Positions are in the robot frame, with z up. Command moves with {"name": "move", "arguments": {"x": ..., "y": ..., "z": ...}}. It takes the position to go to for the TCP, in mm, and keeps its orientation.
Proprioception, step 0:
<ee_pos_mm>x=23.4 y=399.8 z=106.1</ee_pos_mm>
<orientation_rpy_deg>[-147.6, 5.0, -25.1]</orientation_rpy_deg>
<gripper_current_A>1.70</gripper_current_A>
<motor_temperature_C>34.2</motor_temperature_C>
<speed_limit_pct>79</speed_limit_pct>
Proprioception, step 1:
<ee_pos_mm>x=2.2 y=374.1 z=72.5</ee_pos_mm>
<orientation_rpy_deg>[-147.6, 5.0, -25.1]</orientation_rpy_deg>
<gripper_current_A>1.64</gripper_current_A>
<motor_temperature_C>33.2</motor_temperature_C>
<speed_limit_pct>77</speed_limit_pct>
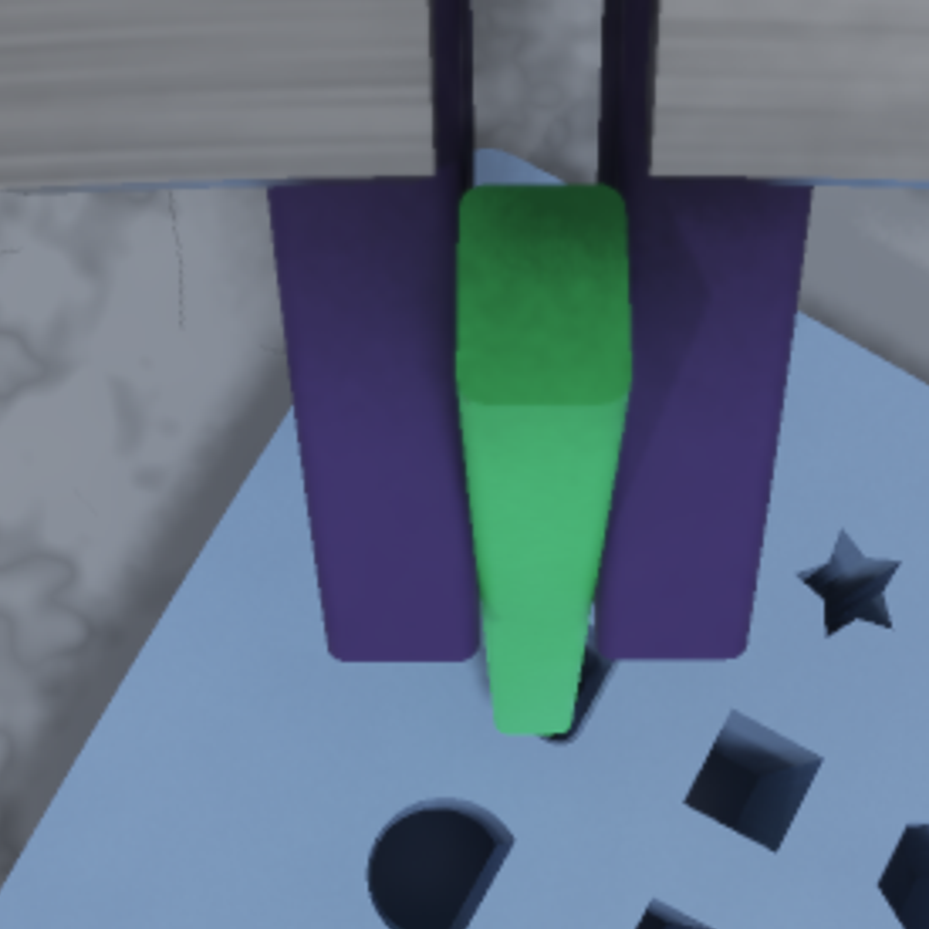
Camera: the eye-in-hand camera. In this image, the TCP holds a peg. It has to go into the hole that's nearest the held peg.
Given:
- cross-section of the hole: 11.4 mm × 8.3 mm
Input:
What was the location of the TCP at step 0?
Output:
x=23.4 y=399.8 z=106.1

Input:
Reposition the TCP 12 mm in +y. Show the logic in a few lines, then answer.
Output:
Now at x=2.2 y=374.1 z=72.5
Move by x=0.0 y=12.0 z=0.0
x: 2.2 + 0.0 = 2.2
y: 374.1 + 12.0 = 386.1
z: 72.5 + 0.0 = 72.5
Answer: {"name": "move", "arguments": {"x": 2.2, "y": 386.1, "z": 72.5}}
